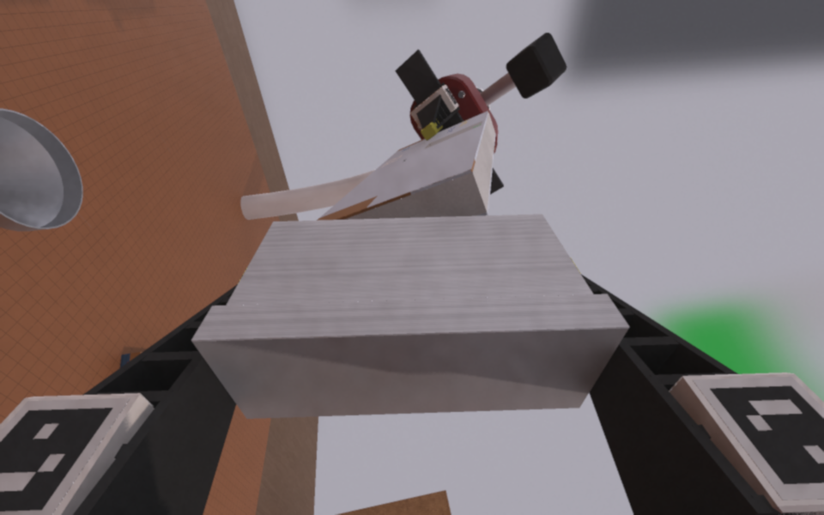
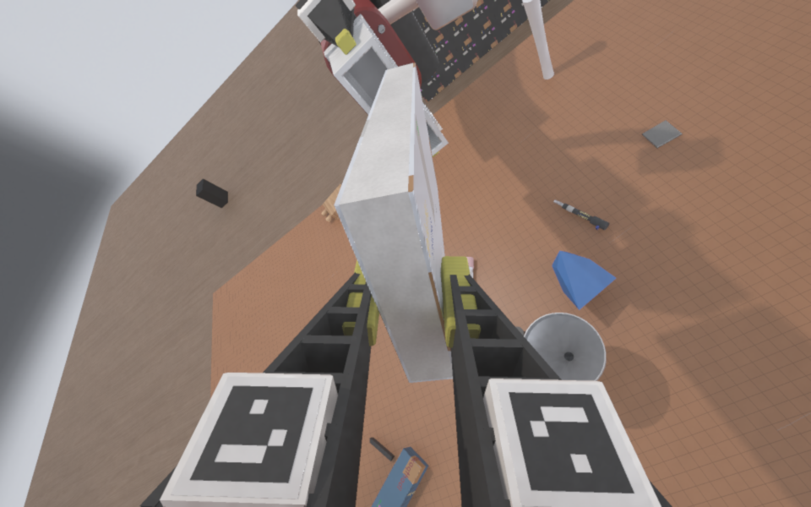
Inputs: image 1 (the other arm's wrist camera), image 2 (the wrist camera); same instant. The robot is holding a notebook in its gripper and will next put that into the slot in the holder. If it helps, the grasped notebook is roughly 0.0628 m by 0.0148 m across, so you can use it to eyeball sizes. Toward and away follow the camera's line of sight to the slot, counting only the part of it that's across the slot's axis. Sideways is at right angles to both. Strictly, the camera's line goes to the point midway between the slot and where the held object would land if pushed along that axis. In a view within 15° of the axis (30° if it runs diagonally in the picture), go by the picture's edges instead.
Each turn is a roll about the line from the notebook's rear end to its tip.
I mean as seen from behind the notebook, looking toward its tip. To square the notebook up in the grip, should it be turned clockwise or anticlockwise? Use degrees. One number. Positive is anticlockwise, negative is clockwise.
-13
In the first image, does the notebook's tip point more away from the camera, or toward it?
toward
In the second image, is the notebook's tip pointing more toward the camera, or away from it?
away
